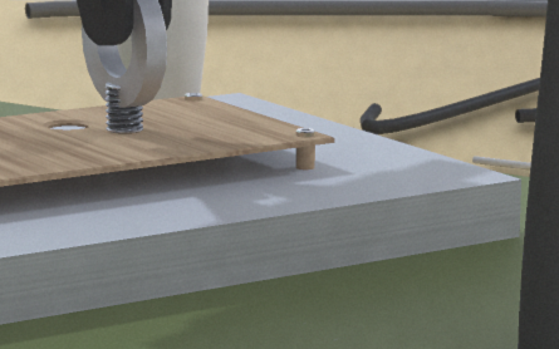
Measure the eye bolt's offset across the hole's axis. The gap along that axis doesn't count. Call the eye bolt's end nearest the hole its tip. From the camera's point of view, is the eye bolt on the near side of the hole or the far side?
The near side.

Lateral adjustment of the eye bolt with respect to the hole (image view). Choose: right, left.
Left

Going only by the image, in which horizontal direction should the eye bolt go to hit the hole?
Leftward

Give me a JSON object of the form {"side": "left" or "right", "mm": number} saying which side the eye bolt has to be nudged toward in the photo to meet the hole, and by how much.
{"side": "left", "mm": 14.7}
